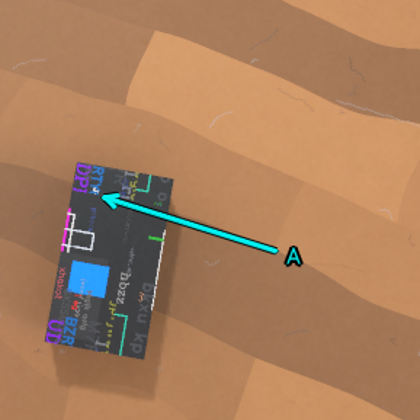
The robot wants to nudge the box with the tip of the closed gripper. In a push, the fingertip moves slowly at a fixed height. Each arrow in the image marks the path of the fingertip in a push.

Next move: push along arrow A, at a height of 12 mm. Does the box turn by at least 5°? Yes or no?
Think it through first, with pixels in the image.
The push goes from (275, 250) to (104, 197).
In the image, it goes mostly left.
The center of mass is at (108, 258).
The push's line passes above the center of mass.
Pushing left, above the center of mass, turns it counterclockwise.
Answer: Yes
